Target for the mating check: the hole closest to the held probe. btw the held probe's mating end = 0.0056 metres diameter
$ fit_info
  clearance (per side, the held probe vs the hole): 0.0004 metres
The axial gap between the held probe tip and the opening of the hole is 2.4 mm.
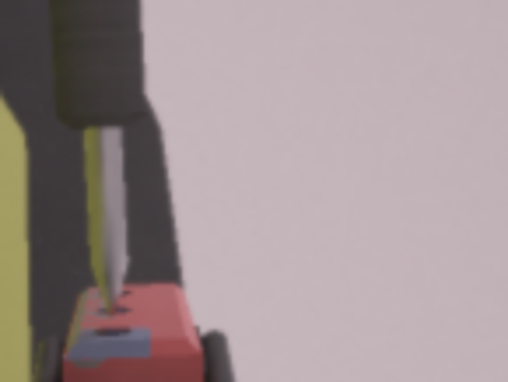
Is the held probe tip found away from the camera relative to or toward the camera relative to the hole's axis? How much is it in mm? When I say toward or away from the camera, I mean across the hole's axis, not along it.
Unclear from this view: somewhere between 7.0 mm toward and 4.0 mm away. I'd look again from closer, or from another side.

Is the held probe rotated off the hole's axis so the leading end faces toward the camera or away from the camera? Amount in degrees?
0°

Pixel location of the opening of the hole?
(111, 331)

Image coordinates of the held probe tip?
(111, 316)

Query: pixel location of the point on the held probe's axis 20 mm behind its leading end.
(105, 187)

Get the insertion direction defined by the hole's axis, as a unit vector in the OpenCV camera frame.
[0.06, 0.98, 0.20]

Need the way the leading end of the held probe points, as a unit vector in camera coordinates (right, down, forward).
[0.06, 0.98, 0.20]

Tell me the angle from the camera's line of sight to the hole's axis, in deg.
77°

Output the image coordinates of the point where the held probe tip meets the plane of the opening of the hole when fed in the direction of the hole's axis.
(112, 331)
